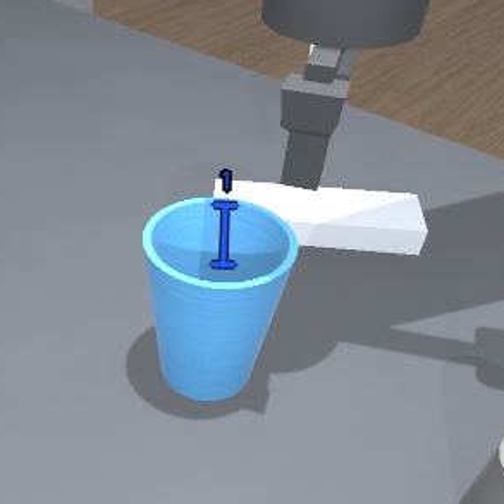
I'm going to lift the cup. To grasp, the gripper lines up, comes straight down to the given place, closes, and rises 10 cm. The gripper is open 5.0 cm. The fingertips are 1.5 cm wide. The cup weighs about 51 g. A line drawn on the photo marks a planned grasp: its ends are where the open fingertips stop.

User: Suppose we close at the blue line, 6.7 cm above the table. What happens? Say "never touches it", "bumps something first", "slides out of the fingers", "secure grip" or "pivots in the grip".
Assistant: secure grip
